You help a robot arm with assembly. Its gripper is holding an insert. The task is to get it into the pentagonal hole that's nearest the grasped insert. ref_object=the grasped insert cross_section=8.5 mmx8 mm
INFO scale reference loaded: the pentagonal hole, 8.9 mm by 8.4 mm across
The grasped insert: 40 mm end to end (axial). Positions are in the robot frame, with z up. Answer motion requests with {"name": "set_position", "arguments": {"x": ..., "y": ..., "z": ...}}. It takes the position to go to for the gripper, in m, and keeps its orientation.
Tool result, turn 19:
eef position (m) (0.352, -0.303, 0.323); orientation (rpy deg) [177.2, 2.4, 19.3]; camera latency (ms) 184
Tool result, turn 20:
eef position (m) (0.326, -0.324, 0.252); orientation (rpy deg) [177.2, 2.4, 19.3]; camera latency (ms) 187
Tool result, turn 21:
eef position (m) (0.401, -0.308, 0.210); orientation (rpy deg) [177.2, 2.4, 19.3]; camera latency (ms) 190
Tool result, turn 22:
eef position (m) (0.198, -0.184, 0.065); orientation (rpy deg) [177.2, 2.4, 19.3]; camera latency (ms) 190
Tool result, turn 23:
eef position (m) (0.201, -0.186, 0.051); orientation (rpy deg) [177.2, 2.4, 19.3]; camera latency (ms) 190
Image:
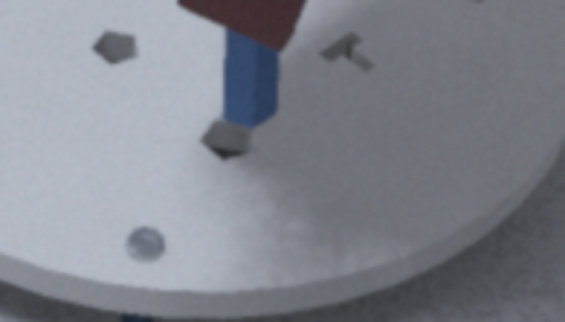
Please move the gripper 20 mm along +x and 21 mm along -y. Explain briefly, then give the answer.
Now at (0.201, -0.186, 0.051)
Move by (0.020, -0.021, 0.000)
x: 0.201 + 0.020 = 0.221
y: -0.186 - 0.021 = -0.207
z: 0.051 + 0.000 = 0.051
Answer: {"name": "set_position", "arguments": {"x": 0.221, "y": -0.207, "z": 0.051}}

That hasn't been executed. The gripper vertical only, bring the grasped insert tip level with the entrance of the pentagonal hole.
{"name": "set_position", "arguments": {"x": 0.201, "y": -0.186, "z": 0.040}}
